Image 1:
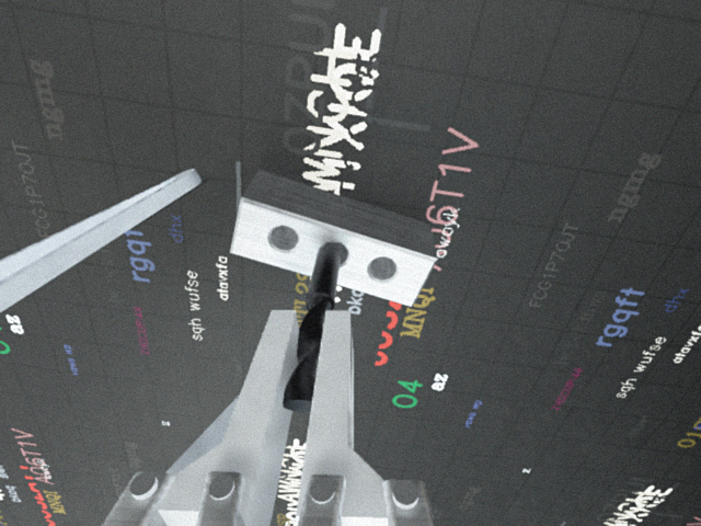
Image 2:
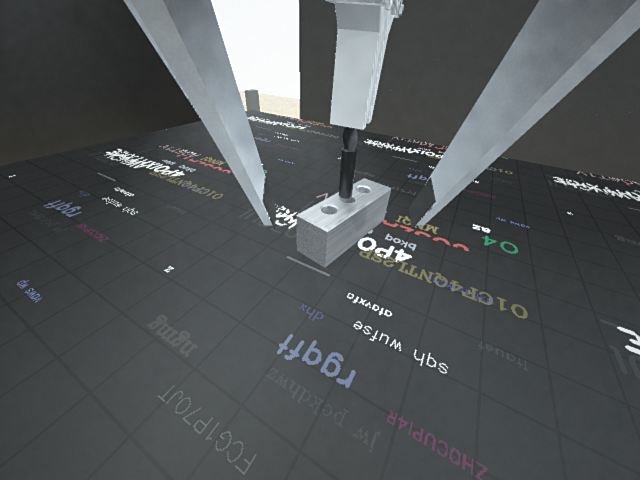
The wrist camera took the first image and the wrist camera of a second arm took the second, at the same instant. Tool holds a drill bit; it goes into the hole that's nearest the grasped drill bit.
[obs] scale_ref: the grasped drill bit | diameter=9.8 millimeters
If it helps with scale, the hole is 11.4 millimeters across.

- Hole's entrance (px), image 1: (334, 255)
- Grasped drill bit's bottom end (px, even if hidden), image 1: (329, 254)
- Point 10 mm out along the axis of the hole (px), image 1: (331, 268)
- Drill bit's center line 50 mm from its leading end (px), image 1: (313, 337)
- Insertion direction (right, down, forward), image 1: [0.05, -0.54, 0.84]
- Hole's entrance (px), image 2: (347, 198)
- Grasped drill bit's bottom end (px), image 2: (345, 196)
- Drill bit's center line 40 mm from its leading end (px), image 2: (350, 138)
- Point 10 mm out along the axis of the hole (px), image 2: (349, 185)
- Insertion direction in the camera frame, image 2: [-0.04, 0.79, 0.61]
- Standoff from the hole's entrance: 2.4 mm
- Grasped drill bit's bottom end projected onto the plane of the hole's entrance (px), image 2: (344, 199)
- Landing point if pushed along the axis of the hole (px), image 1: (329, 251)
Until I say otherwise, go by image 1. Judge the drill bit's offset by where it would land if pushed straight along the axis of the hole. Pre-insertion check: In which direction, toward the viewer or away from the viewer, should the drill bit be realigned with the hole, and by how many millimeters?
Away from the viewer, 1.1 mm
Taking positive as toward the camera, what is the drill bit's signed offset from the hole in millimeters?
+1.1 mm
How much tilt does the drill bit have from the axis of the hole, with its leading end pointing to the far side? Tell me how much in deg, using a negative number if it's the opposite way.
+1.7
